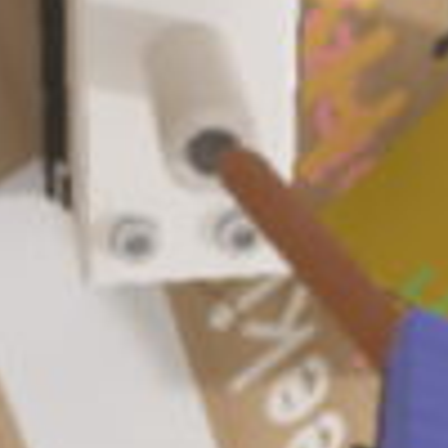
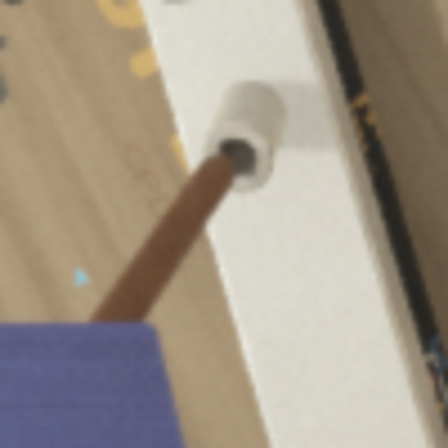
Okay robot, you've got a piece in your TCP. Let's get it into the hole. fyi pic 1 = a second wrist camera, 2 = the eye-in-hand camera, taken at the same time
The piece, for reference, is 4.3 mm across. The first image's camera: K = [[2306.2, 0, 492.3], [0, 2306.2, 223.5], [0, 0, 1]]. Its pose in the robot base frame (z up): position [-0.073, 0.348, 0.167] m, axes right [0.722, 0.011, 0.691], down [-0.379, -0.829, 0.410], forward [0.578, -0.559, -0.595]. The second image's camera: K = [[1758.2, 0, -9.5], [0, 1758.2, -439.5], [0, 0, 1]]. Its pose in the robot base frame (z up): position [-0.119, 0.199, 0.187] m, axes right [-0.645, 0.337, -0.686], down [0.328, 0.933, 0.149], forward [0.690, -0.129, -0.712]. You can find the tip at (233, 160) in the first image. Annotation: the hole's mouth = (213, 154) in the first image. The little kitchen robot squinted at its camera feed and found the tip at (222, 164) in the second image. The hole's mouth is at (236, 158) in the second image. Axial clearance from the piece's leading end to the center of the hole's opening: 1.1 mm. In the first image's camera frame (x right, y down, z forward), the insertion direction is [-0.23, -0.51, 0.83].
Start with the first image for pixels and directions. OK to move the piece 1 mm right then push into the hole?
No. That move goes the wrong way. Tilt the piece's tail end 13° left, pivoting on its tip. Move the piece 1 mm left. Then push it straight in.
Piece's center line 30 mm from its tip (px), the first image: (377, 328)
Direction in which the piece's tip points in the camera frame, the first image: [-0.43, -0.42, 0.80]
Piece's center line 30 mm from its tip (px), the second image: (130, 300)
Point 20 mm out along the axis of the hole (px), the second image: (214, 223)
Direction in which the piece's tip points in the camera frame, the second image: [0.42, -0.13, 0.90]
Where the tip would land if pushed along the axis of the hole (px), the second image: (224, 161)
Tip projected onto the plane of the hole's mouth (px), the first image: (231, 153)

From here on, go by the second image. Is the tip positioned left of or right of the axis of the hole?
Left

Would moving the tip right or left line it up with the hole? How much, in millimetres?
Right, 1 mm
